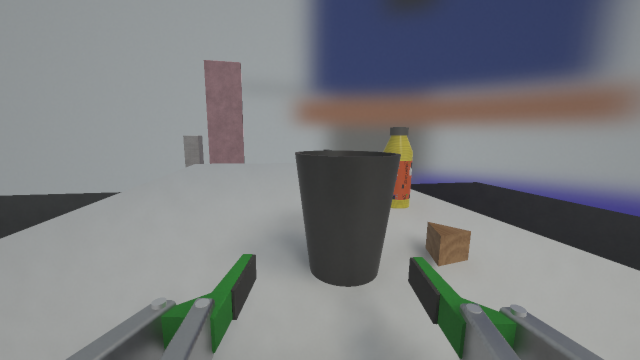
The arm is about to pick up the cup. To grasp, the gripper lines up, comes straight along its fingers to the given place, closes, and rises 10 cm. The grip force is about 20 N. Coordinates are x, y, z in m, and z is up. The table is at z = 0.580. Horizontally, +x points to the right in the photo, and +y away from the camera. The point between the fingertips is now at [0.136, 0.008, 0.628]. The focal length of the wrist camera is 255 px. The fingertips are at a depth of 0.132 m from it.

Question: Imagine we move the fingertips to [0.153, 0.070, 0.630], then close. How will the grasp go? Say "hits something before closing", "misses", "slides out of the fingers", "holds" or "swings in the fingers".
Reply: slides out of the fingers
